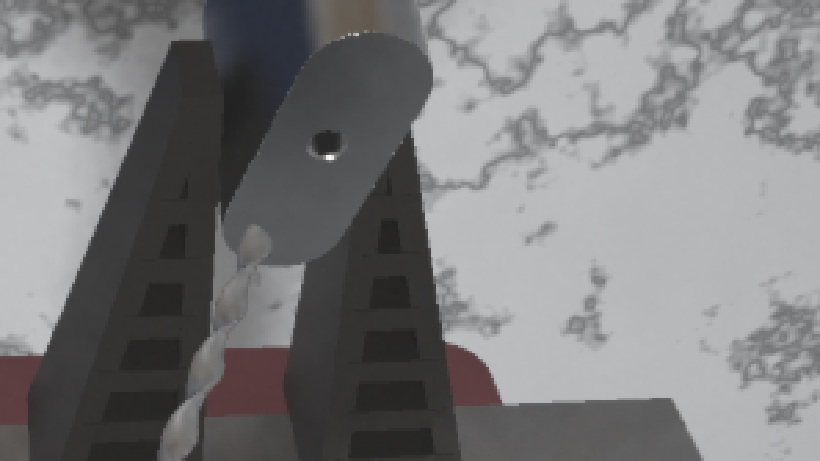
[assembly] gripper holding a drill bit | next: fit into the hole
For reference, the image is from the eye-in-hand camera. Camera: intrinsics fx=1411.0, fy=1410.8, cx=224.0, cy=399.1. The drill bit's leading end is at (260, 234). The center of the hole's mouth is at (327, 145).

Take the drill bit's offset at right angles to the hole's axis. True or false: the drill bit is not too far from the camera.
False

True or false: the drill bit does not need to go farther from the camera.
True

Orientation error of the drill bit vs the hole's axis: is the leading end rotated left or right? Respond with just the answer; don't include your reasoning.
right

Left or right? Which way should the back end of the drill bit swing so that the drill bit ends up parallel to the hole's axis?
right

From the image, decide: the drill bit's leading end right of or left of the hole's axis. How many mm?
left, 7.9 mm
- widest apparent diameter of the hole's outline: 34 px
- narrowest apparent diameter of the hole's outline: 24 px
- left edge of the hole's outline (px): (310, 147)
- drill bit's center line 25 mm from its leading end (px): (182, 431)
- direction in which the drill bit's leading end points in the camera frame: [0.30, -0.78, 0.55]
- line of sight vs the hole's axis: 44 deg
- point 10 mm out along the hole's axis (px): (339, 218)

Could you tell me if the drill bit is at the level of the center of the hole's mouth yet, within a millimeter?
no
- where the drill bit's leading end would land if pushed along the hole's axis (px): (255, 191)
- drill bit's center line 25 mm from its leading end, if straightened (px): (284, 437)
